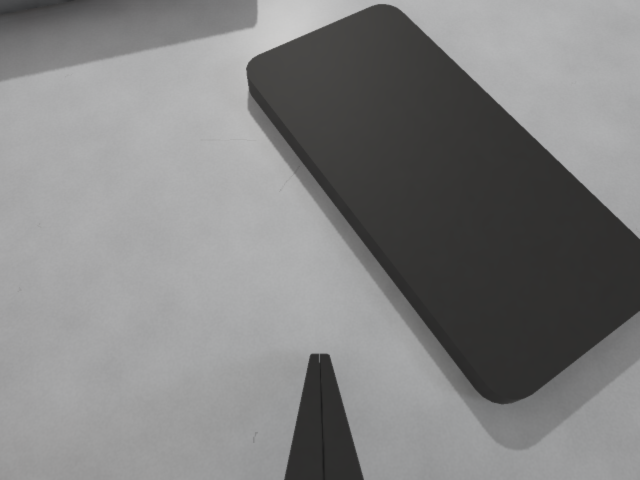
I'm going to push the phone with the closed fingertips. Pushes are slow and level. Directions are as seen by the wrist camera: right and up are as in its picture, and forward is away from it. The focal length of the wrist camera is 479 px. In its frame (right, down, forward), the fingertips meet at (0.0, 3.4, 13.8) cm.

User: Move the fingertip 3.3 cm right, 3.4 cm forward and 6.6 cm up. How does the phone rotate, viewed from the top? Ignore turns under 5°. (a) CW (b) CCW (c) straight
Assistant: a

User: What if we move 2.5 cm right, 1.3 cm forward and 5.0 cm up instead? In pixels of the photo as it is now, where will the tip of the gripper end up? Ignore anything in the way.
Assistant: (398, 188)

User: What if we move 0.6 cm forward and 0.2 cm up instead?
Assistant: (319, 347)

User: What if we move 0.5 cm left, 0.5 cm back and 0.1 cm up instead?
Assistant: (302, 359)

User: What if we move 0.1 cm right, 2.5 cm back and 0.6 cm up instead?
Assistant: (325, 360)

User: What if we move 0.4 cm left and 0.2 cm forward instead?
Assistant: (306, 357)

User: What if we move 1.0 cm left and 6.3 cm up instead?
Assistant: (285, 139)
